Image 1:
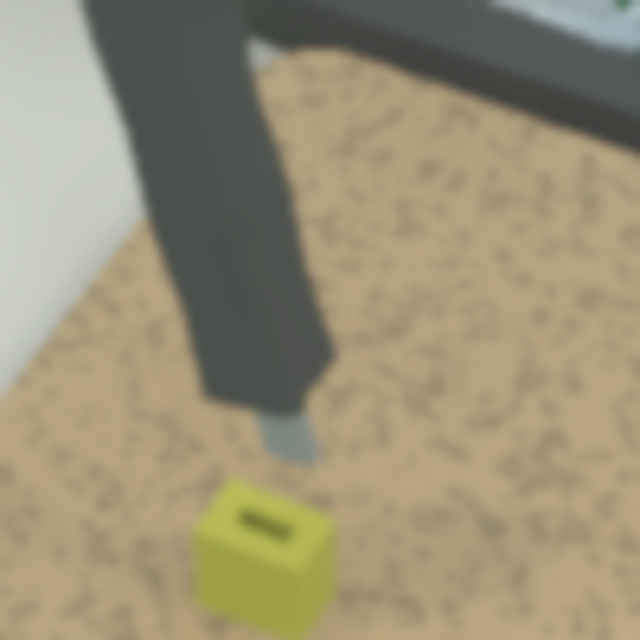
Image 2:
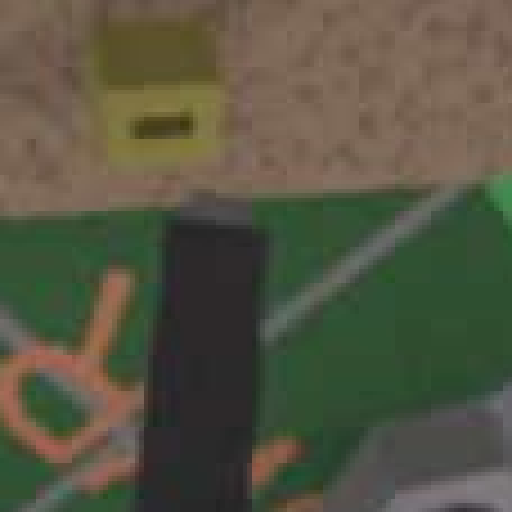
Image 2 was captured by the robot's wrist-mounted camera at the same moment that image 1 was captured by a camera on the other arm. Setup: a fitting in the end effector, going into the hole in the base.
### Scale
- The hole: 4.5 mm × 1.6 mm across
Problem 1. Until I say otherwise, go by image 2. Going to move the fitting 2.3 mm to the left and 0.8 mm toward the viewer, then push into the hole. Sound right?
No. Tilt the fitting's rear end 13° to the right and 4° away from the viewer, pivoting on its tip. Twist it 3° anticlockwise, as seen from its rear end. Then make that move, and guide it straight in.
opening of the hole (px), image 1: (264, 525)
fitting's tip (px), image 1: (294, 456)
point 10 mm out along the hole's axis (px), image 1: (262, 429)
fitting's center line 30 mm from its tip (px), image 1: (190, 106)
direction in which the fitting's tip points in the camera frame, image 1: [0.20, 0.66, 0.72]
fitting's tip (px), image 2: (218, 200)
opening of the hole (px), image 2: (162, 127)
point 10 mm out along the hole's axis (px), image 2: (186, 216)
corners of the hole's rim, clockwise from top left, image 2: (132, 118), (194, 114), (192, 136), (131, 140)
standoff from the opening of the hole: 8.5 mm
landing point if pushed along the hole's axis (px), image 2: (196, 125)
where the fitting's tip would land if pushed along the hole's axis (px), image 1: (295, 537)
